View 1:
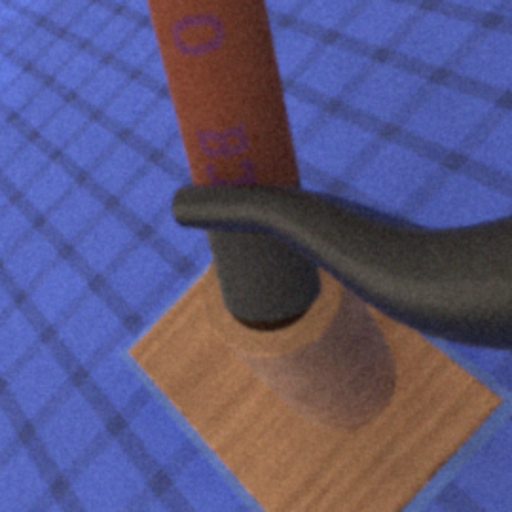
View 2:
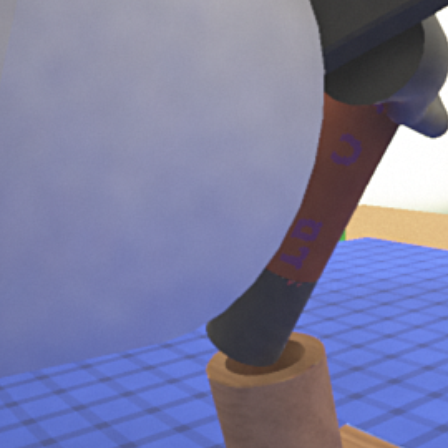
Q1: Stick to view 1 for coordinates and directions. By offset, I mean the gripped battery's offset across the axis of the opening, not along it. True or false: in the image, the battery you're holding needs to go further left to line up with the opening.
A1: True

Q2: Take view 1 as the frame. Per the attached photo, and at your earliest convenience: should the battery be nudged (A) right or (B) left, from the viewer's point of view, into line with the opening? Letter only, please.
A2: B

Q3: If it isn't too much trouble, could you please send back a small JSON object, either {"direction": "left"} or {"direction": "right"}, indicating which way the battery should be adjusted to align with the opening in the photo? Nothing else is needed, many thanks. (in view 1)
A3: {"direction": "left"}

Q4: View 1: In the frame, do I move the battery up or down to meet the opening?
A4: up

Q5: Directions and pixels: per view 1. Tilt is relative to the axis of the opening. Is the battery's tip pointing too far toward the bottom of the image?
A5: Yes

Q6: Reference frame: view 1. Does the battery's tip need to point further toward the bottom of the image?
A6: No

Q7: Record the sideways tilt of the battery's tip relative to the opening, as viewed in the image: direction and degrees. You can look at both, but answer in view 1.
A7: Left, 6.7°

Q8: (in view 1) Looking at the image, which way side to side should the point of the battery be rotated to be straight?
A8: Right
